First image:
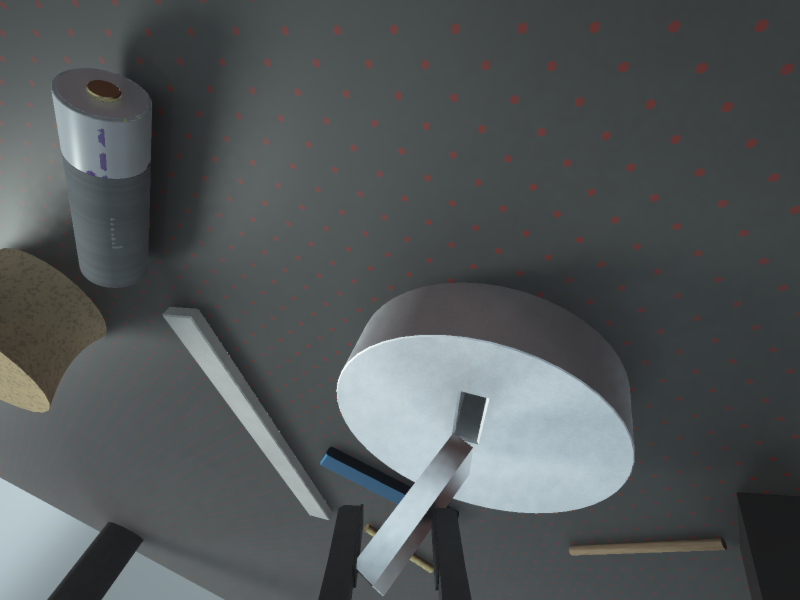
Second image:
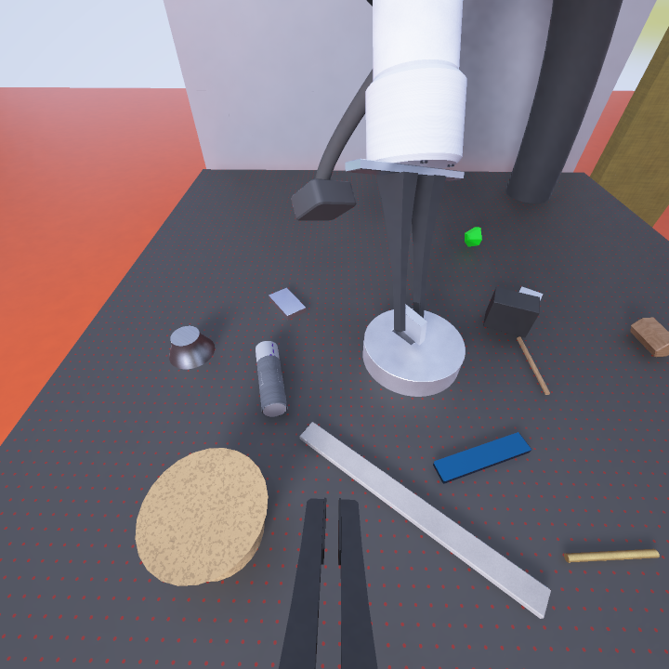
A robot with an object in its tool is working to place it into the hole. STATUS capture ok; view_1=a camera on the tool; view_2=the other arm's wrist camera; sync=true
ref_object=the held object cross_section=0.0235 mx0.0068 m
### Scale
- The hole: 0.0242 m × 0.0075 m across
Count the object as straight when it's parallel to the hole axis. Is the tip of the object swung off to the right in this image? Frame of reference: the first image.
Yes.
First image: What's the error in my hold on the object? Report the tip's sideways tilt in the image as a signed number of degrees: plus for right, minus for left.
22°
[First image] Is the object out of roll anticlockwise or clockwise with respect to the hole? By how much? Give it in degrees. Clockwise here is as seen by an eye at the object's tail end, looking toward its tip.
0°
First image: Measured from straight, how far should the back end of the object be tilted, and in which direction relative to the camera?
10°, toward the camera
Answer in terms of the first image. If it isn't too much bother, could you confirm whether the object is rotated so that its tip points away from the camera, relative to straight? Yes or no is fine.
No
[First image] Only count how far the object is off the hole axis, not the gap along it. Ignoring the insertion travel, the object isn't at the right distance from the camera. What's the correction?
Bring it closer to the camera.
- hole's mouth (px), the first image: (469,419)
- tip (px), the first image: (462,454)
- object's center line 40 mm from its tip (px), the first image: (374,573)
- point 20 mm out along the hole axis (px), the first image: (454,481)
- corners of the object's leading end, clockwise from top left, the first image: (453,432), (473,446), (469,473), (452,460)
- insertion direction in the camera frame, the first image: [0.31, -0.65, 0.70]
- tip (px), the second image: (412,334)
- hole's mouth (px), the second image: (404,335)
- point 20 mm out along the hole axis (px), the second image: (407,320)
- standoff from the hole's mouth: 7.3 mm
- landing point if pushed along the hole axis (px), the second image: (410,340)
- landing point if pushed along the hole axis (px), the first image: (467,433)
